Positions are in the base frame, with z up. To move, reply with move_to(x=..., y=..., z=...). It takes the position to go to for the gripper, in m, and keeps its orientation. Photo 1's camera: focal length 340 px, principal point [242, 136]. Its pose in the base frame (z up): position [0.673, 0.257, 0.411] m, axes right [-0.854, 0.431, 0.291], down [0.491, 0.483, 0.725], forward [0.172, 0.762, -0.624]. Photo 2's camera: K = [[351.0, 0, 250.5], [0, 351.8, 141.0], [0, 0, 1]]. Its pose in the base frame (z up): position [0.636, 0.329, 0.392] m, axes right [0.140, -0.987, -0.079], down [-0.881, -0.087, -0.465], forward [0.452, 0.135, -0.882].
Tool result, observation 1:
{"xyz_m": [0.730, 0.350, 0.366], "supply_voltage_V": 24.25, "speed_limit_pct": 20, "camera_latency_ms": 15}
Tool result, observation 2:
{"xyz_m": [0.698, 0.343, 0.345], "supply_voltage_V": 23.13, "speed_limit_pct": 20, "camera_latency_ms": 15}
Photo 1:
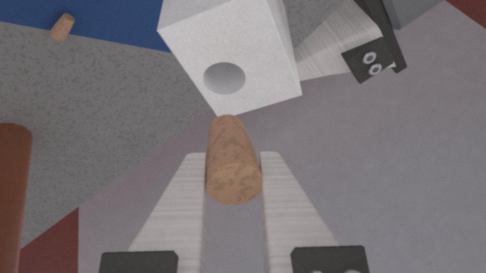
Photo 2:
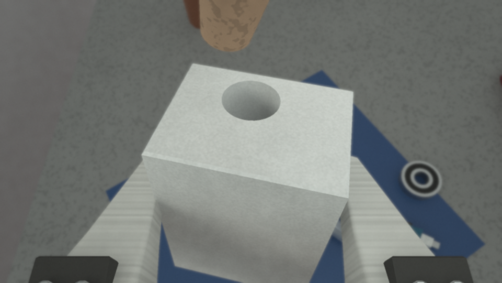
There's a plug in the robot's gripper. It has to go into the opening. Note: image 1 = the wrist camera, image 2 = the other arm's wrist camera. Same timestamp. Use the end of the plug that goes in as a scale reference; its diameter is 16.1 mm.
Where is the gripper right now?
[0.698, 0.343, 0.345]
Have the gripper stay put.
move_to(x=0.698, y=0.343, z=0.345)
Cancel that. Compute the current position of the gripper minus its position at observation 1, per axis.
[-0.032, -0.007, -0.021]
